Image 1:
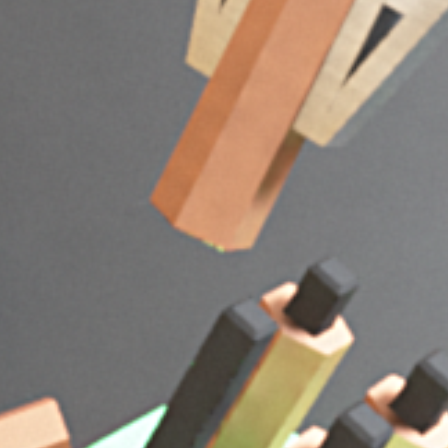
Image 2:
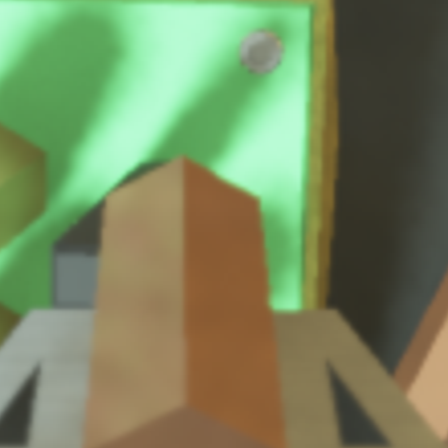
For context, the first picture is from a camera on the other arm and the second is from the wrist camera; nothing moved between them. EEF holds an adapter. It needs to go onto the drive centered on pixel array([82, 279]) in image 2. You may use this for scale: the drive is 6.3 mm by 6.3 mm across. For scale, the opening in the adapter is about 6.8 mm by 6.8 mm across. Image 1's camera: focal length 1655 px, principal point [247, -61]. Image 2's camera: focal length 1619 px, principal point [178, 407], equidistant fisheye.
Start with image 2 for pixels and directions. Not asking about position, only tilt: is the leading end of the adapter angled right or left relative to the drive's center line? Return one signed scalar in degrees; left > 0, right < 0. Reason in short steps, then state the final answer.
Leading end at [182, 234]
30 mm back along its center line: [184, 422]
If it were straight, that would be at [119, 325]
The difference has a component of 61.0 px right
At about 14.57 px/mm, that's 61.0 / 14.57 = 4.2 mm
Its rear end leans asin(4.2 / 30) = 8° that way, so its leading end points left
So: 8
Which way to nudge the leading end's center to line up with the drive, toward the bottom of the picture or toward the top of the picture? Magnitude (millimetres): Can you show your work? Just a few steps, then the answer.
Leading end at [182, 234], drive at [82, 279]
Gap along the axis ≈ 9.1 mm
Pushed straight on, it lands at [197, 214]
Its miss has a component of 69.1 px toward the top of the picture
Scale that way ≈ 10.71 px/mm
Offset = 69.1 / 10.71 = 6.5 mm
So: Down, 6.5 mm
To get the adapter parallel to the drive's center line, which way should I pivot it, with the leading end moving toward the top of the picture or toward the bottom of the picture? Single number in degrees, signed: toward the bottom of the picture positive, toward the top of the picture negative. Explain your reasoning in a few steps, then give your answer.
Leading end at [182, 234]
30 mm back along its center line: [184, 422]
If it were straight, that would be at [119, 325]
The difference has a component of 98.7 px toward the bottom of the picture
At about 14.12 px/mm, that's 98.7 / 14.12 = 7.0 mm
Its rear end leans asin(7.0 / 30) = 13° that way, so its leading end points toward the top of the picture
So: 13
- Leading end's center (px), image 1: [199, 225]
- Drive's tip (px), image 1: [253, 314]
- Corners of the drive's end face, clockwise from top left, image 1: [229, 306], [250, 296], [278, 321], [257, 332]
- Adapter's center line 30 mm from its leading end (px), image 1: [301, 24]
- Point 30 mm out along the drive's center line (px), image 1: [357, 142]
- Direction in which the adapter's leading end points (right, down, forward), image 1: [-0.44, 0.89, 0.10]
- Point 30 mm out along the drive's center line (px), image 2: [2, 372]
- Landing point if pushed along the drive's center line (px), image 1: [170, 276]
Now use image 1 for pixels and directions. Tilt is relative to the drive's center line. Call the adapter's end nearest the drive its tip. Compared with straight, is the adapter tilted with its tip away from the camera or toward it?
It's tilted with its tip toward the camera.
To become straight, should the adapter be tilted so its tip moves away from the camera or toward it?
It should be tilted so its tip moves away from the camera.
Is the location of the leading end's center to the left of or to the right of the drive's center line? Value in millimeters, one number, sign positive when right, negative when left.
-12.2
